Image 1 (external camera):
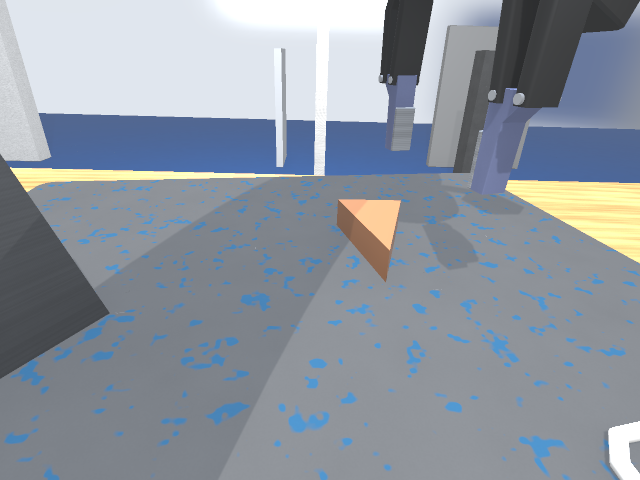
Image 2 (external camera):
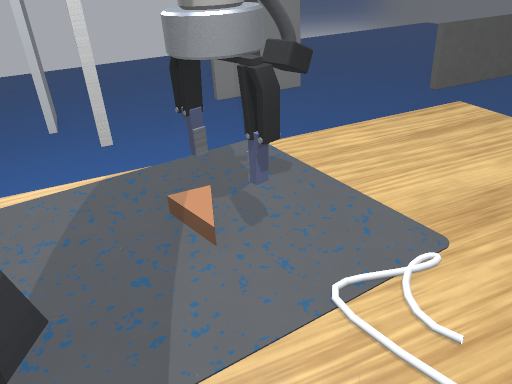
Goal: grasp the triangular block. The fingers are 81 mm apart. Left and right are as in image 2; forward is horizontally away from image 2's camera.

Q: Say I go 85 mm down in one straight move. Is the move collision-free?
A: No
